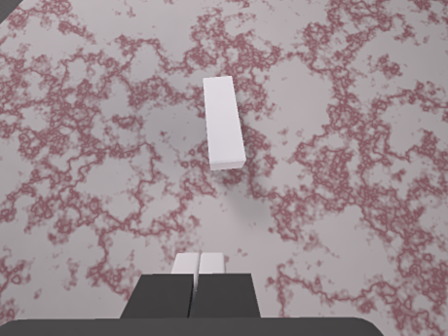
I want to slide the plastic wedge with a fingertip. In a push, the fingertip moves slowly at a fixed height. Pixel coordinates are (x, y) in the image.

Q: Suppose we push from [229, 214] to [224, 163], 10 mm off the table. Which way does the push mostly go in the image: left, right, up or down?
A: up

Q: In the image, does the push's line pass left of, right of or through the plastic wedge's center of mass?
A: Through it

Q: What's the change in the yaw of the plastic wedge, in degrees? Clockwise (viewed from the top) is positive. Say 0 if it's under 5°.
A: 0
